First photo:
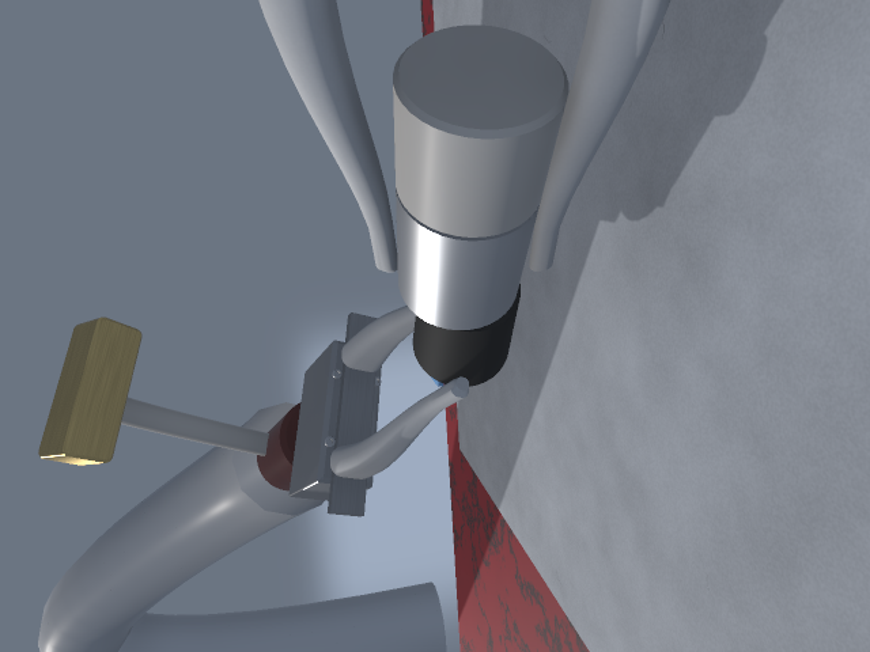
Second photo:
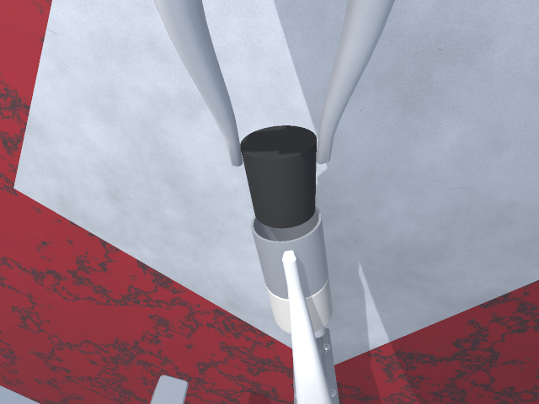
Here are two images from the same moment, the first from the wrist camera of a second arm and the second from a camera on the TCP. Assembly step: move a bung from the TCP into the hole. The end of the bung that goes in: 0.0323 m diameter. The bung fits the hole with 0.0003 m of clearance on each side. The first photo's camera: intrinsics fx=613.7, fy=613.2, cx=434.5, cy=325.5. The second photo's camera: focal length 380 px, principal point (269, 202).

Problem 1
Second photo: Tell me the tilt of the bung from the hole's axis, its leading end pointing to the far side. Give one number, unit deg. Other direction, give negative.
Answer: 0.5
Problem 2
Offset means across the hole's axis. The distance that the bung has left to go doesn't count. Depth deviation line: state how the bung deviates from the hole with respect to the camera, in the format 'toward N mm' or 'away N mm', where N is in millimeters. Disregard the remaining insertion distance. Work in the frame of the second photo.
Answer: away 4 mm
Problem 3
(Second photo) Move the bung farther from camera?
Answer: No
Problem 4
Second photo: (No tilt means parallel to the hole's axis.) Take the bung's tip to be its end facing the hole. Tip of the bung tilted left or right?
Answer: Left
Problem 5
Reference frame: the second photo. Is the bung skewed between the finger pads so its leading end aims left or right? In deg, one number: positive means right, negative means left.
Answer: 3.7
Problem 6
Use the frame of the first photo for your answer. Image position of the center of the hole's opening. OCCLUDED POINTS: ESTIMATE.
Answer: (458, 279)
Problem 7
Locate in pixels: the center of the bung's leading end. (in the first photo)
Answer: (470, 286)
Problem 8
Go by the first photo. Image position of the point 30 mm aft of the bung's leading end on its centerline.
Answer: (462, 332)
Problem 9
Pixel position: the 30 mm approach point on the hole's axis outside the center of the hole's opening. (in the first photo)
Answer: (452, 332)
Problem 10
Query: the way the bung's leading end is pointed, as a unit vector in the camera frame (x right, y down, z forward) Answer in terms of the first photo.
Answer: [0.04, -0.47, -0.88]
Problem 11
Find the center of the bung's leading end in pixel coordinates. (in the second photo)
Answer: (284, 209)
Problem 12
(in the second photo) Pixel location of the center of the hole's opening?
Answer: (285, 219)
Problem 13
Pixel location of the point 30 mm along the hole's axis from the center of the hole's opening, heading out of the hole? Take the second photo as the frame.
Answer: (276, 167)
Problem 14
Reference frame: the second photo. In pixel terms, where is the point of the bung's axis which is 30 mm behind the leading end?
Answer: (279, 156)
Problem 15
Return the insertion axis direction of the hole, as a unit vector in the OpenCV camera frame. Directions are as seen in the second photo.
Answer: [0.17, 0.82, 0.55]
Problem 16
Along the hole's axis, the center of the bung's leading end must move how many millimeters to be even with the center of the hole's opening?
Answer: 4 mm
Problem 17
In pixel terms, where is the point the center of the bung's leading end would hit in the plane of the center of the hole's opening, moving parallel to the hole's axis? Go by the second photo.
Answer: (285, 215)
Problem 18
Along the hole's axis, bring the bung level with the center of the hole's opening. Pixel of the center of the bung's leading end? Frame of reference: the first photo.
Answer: (471, 279)
